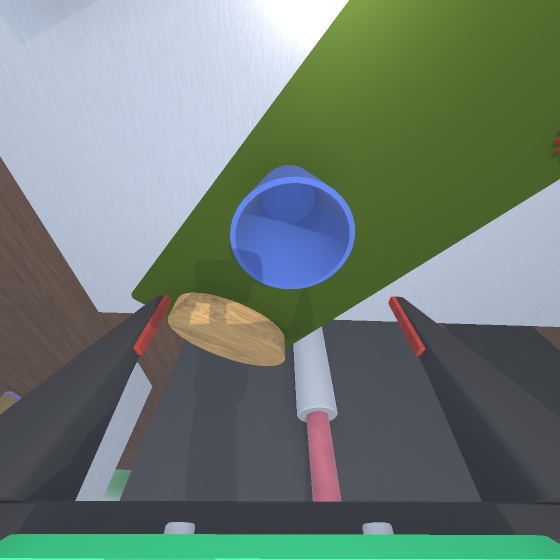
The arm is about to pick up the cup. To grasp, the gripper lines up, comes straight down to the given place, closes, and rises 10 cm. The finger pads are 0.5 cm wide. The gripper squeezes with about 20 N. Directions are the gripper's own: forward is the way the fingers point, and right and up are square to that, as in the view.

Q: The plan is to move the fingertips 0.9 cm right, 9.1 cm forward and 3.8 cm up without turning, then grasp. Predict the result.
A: It slips out as the fingers close.
